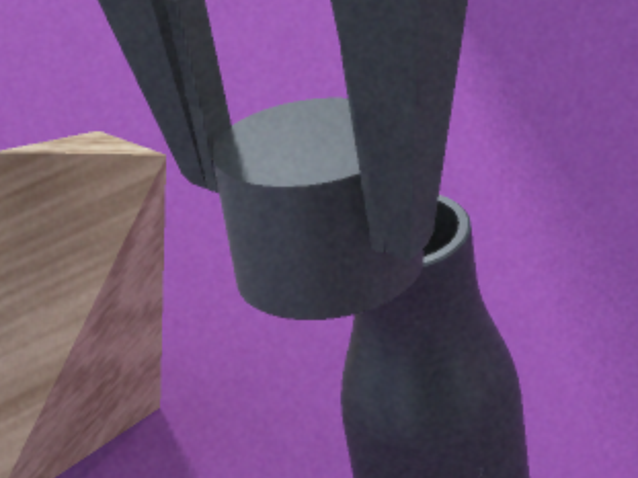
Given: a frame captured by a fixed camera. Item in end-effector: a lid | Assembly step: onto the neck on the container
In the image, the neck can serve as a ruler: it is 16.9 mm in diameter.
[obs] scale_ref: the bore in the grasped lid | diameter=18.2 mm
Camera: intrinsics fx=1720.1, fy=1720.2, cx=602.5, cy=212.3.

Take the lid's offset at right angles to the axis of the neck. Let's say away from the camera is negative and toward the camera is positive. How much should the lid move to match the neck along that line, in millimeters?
-12 mm
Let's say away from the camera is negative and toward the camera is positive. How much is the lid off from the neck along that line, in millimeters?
+12 mm
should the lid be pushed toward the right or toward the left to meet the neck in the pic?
toward the right
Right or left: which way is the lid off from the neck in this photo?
It's off to the left.
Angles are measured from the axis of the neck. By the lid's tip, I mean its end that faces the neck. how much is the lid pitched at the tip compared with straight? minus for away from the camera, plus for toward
+8°
